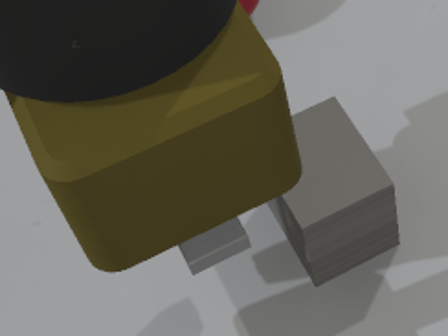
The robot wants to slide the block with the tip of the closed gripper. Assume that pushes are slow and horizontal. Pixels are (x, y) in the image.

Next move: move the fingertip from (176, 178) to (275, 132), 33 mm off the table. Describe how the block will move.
It slides, and turns clockwise by about 25° (seen from above).
